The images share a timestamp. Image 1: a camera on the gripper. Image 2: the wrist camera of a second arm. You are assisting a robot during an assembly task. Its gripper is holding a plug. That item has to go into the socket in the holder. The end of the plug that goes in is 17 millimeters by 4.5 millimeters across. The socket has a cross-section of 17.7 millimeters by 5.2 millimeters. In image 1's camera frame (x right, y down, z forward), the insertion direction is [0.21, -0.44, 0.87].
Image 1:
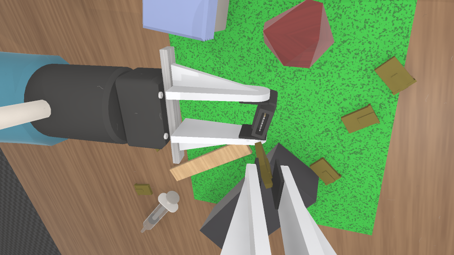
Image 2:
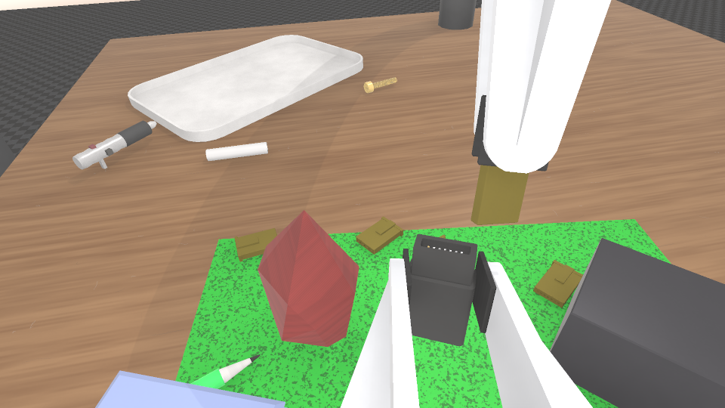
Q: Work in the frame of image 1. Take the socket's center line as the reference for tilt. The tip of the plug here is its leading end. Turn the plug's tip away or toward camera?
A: away
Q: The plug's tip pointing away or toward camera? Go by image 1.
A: toward
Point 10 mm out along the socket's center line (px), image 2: (448, 223)
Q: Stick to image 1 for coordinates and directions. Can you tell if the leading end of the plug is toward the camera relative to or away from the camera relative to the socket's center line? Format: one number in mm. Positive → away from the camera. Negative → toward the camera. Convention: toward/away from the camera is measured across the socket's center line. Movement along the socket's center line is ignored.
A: 15.8
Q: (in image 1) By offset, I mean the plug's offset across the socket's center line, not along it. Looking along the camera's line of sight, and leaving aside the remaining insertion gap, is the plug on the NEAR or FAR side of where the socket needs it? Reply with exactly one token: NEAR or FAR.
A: FAR
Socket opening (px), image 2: (445, 246)
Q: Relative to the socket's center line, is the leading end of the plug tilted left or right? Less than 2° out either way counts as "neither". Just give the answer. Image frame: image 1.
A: Left
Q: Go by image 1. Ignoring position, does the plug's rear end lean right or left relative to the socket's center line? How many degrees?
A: Right, 11°
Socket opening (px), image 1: (262, 124)
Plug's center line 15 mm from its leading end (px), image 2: (502, 180)
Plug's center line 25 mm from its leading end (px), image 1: (265, 175)
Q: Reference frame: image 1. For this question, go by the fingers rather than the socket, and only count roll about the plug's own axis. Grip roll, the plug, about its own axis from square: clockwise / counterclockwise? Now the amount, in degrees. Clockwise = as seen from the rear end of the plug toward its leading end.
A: Counterclockwise, 24°
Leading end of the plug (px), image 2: (494, 221)
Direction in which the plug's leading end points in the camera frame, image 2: [-0.07, 0.94, 0.34]
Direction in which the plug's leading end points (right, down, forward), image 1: [0.02, -0.50, 0.87]
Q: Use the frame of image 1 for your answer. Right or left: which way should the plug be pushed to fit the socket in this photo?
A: It should be pushed to the left.
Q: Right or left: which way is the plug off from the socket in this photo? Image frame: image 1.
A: It's off to the right.
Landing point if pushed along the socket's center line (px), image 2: (489, 245)
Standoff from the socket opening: 10.4 mm
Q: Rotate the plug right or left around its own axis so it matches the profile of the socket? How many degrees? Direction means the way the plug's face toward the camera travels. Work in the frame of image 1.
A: Right, 34°
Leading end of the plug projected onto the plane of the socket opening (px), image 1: (262, 144)
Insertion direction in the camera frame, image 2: [-0.01, 0.86, 0.51]
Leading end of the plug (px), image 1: (261, 151)
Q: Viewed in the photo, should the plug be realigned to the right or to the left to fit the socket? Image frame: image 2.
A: Left
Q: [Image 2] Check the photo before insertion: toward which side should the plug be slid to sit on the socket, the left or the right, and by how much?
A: The left, 15.1 mm
